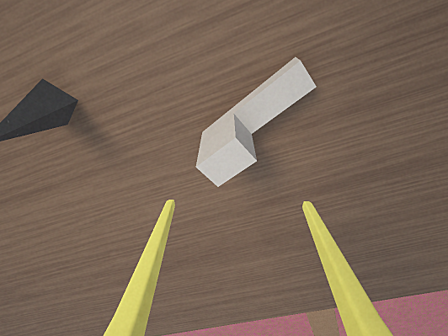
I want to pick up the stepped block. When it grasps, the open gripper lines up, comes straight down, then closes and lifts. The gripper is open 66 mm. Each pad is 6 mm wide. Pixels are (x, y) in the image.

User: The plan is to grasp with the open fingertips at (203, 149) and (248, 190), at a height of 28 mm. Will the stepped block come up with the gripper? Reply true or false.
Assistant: false
